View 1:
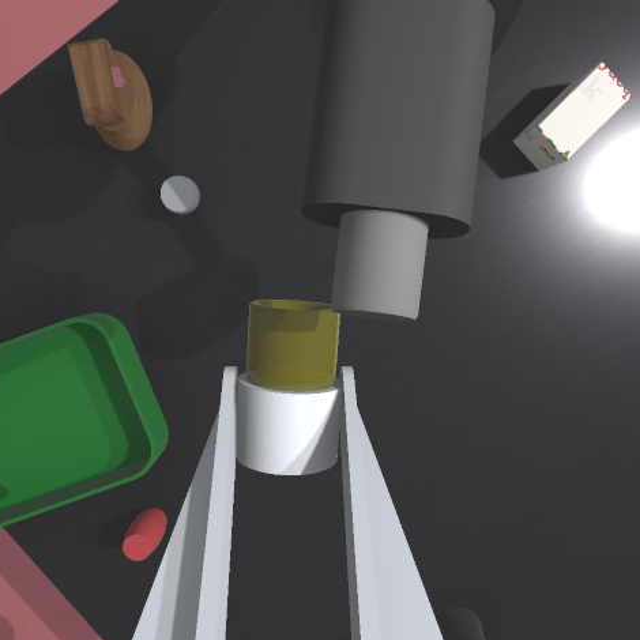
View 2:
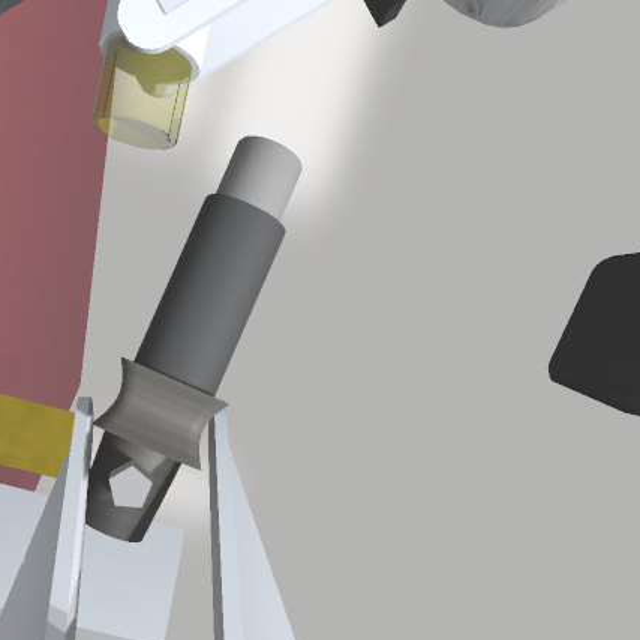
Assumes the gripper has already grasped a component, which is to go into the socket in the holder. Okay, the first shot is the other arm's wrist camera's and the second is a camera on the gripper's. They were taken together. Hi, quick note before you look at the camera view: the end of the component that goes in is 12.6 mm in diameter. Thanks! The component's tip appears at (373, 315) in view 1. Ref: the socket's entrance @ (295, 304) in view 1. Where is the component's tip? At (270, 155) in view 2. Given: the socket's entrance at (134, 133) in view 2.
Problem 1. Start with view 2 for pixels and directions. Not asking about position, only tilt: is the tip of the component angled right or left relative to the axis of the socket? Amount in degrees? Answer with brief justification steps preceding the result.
Tip at (270, 155)
50 mm back along its center line: (159, 410)
If it were straight, that would be at (212, 426)
The difference has a component of 55.8 px left
At about 5.54 px/mm, that's 55.8 / 5.54 = 10.1 mm
Its back end leans asin(10.1 / 50) = 12° that way, so its tip points right
So: Right, 12 deg
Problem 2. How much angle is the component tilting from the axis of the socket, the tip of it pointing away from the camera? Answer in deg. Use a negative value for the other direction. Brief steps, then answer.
If it were straight, the component would be seen about 71° from end-on
It's seen about 68° from end-on
Its back end leans 71 - 68 = 3° towards the camera, so its tip points away from the camera
So: +3
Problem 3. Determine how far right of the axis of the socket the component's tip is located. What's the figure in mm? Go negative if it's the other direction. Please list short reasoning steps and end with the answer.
Tip at (270, 155), socket at (134, 133)
Gap along the axis ≈ 2.2 mm
Pushed straight in, it lands at (273, 143)
Its miss has a component of 137.6 px right
Scale that way ≈ 5.32 px/mm
Offset = 137.6 / 5.32 = 25.9 mm
So: +25.9
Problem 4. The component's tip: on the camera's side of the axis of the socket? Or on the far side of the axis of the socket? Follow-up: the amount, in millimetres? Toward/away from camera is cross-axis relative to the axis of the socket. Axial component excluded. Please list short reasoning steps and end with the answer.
View 2: tip at (270, 155), socket at (134, 133)
View 1: tip at (373, 315), socket at (295, 304)
Let g be the gap along the axis, d the offset away from view 2's camera, and s the offset to the right in view 2
s ≈ 25.9 mm
In view 2 it looks -2.7 mm out along the axis: 0.95 g + 0.3 d - 0.03 s = -2.7
In view 1 it looks 11.3 mm across the axis (right is positive): -1.0 d - 0.07 s = 11.3
Solving: g = 2.1 mm, d = -13.1 mm
So: Camera's side, 13.1 mm
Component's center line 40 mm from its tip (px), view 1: (406, 42)
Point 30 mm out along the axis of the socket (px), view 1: (305, 138)
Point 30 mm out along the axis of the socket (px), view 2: (103, 282)
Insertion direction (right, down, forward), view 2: [0.21, -0.98, -0.03]
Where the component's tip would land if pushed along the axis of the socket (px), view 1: (372, 330)
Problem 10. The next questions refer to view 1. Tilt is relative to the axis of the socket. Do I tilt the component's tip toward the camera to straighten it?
No.
